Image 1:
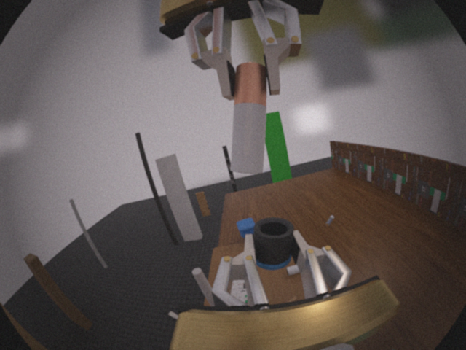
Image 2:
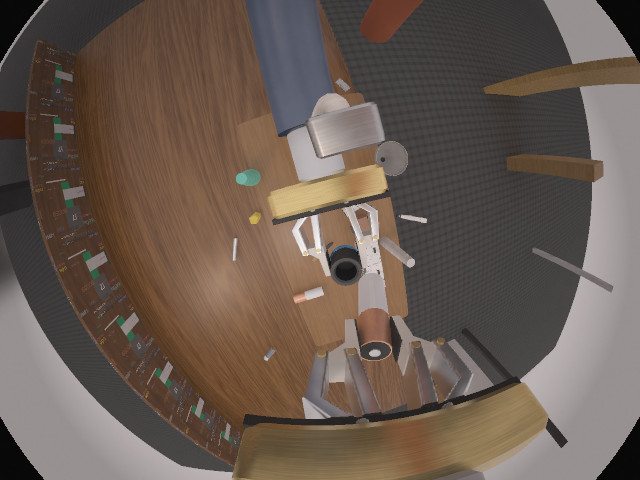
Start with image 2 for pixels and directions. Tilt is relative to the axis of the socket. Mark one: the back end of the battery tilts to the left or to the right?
left
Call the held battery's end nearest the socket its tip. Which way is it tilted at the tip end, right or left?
right
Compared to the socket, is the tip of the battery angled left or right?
Right.
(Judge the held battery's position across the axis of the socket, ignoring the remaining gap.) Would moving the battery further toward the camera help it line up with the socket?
No
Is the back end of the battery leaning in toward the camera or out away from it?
away
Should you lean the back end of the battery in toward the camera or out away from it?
toward
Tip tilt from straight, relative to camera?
4° toward the camera.
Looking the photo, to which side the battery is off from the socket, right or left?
Right
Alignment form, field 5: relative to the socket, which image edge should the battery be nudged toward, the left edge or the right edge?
Left edge
